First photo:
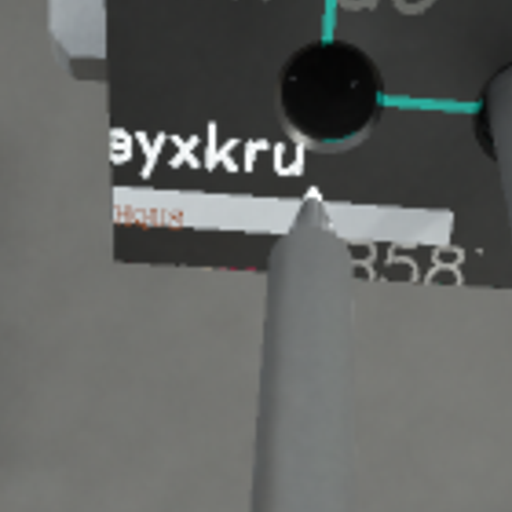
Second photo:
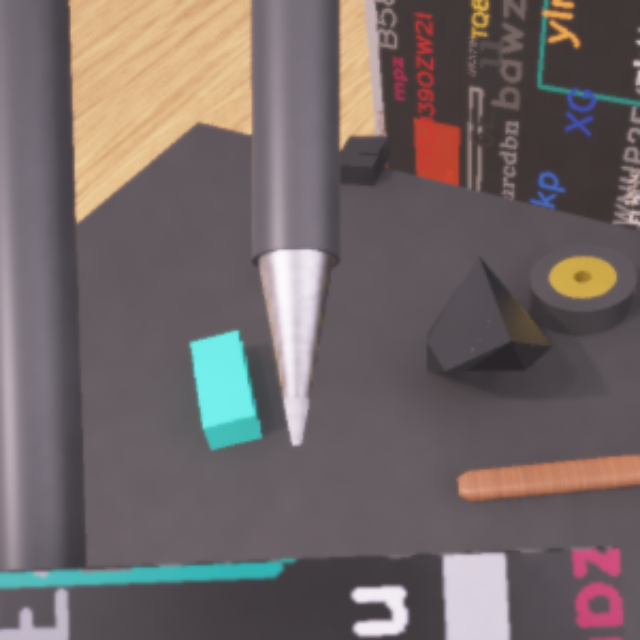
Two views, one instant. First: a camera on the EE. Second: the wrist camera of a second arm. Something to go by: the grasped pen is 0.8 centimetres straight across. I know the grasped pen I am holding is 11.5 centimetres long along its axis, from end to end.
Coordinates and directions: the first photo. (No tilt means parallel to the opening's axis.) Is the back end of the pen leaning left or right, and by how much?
Left, 2°
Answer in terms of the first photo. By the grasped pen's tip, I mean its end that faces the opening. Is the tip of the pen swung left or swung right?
It's swung right.
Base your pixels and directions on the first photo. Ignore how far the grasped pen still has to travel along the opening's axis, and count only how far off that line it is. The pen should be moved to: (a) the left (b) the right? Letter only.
b
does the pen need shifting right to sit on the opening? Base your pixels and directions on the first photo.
yes
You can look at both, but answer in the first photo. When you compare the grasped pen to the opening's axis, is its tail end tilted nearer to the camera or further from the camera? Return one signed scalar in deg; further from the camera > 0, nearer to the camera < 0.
-4
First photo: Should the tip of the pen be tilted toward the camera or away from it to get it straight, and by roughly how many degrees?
Toward the camera, 4°
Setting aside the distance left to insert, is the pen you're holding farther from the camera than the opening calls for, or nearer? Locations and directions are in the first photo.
Farther
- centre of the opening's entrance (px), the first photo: [329, 98]
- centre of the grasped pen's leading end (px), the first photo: [313, 190]
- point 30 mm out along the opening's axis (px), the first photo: [337, 251]
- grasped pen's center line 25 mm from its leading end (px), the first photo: [309, 311]
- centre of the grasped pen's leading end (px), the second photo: [296, 444]
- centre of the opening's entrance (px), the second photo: [283, 560]
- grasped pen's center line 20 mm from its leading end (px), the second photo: [295, 224]
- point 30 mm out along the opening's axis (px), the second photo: [269, 216]
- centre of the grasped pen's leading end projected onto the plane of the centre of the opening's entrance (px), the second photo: [301, 559]
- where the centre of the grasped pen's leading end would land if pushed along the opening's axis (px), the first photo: [311, 140]
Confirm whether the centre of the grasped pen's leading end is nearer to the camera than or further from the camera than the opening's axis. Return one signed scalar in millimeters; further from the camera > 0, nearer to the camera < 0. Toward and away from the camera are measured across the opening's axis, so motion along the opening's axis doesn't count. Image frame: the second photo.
5
